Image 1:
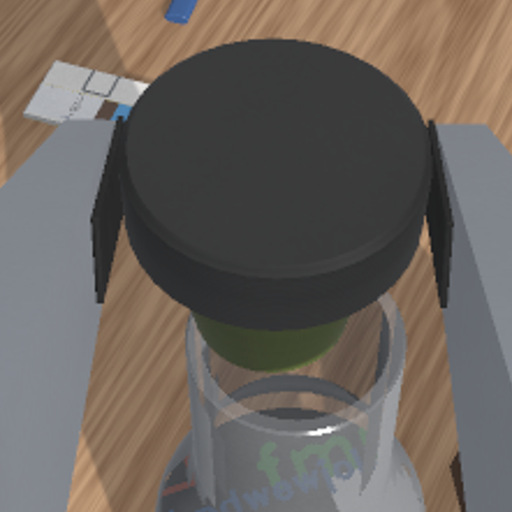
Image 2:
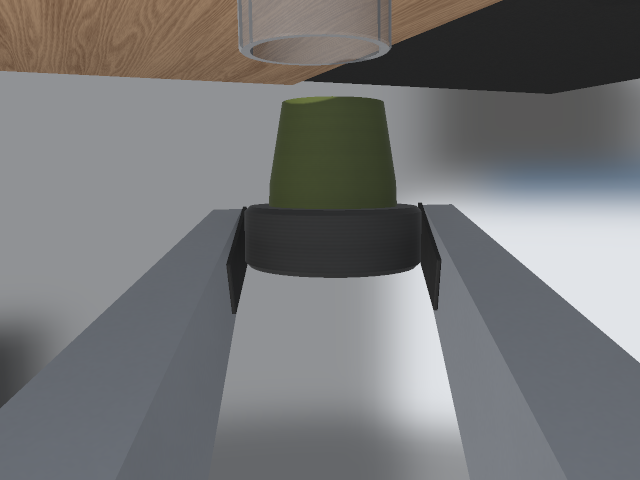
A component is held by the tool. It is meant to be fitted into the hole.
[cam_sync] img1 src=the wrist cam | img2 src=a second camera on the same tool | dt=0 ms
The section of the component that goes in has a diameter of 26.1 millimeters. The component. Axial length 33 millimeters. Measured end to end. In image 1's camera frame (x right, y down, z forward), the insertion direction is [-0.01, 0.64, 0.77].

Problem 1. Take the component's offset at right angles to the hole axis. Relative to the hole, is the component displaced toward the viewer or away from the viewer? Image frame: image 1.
Toward the viewer
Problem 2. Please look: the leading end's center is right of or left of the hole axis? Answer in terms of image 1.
left
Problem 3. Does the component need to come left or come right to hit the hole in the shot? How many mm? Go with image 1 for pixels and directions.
Right, 3.5 mm
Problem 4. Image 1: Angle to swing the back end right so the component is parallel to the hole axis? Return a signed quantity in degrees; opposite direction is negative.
-1
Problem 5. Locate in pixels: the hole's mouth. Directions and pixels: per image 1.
(295, 335)
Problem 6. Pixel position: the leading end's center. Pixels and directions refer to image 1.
(270, 305)
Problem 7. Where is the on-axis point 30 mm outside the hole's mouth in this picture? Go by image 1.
(299, 204)
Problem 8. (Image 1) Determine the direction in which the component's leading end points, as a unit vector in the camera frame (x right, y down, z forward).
[-0.03, 0.64, 0.77]
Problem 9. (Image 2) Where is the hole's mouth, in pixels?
(315, 51)
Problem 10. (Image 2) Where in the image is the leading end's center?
(332, 102)
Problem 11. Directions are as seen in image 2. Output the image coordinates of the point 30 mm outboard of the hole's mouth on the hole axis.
(317, 197)
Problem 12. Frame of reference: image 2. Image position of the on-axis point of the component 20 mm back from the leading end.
(332, 200)
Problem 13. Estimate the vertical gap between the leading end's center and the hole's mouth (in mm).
10.7
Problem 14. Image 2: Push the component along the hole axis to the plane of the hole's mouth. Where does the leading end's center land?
(332, 49)
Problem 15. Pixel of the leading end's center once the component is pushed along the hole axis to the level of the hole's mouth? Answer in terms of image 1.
(270, 348)
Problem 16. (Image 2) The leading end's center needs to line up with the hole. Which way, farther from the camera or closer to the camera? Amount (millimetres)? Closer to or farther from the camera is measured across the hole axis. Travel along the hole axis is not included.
2.3 mm farther
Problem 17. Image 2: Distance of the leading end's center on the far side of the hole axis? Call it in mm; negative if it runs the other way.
-2.3
